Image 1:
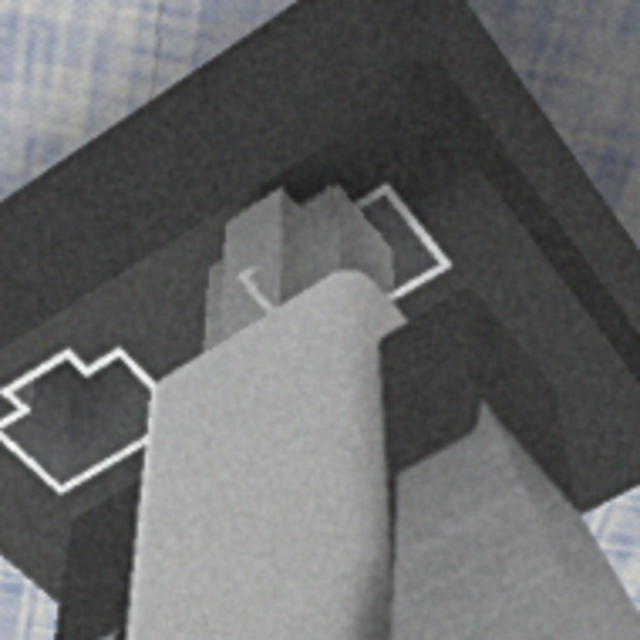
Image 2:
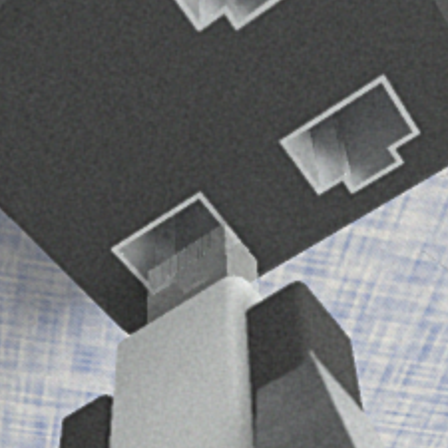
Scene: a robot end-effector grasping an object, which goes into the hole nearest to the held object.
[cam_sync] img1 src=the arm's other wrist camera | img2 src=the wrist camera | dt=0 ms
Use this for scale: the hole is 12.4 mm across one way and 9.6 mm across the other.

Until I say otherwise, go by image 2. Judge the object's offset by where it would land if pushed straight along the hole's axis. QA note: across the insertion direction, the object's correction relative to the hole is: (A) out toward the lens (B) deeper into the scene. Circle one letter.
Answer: A
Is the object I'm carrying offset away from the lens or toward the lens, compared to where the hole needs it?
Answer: It's offset away from the lens.
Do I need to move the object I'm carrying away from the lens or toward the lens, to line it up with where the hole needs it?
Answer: I need to move it toward the lens.
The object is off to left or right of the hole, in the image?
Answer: Right
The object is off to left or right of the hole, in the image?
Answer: Right
